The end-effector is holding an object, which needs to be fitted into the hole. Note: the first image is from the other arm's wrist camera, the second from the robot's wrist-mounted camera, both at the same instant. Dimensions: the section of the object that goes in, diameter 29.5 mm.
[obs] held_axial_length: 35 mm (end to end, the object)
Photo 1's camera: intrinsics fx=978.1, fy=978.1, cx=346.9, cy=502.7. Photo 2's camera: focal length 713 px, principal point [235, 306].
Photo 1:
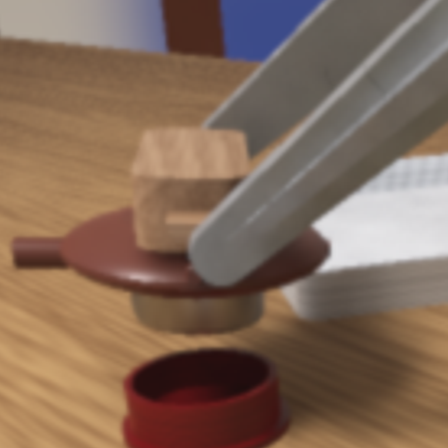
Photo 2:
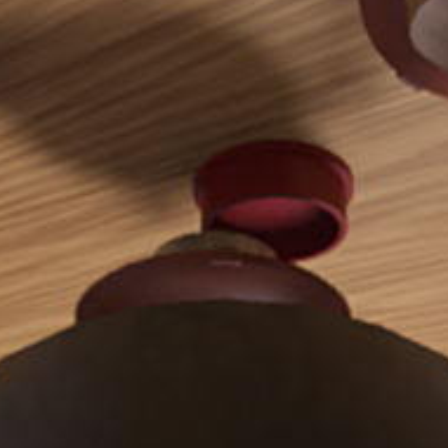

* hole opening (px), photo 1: [200, 375]
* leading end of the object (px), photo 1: [199, 314]
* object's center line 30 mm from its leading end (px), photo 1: [194, 176]
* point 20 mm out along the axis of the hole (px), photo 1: [189, 286]
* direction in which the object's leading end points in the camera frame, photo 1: [-0.04, 0.87, 0.49]
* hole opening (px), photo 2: [273, 233]
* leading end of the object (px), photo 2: [214, 266]
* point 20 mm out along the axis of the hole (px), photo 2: [275, 314]
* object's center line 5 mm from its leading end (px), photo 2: [214, 285]
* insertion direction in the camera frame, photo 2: [0.00, -0.92, 0.39]
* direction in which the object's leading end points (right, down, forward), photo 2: [0.00, -0.89, 0.46]
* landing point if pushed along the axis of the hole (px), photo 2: [215, 228]
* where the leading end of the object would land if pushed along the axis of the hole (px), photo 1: [204, 352]
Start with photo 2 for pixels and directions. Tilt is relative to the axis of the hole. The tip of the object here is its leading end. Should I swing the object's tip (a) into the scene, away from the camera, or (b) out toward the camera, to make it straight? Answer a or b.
b
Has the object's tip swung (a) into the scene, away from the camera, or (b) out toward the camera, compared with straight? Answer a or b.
a
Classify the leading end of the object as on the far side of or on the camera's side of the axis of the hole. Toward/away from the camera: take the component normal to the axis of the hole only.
camera's side
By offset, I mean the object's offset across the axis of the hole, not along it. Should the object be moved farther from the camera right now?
Yes
